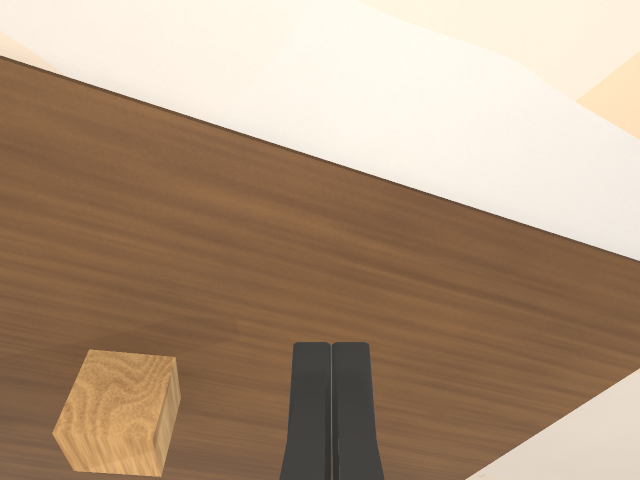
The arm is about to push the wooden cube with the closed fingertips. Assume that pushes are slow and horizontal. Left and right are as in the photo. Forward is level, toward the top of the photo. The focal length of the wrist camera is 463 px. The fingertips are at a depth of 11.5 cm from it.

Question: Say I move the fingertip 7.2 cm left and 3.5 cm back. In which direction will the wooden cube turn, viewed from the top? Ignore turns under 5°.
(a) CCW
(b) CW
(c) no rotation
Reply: a

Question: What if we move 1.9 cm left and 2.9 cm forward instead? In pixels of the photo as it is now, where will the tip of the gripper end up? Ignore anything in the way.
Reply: (239, 273)
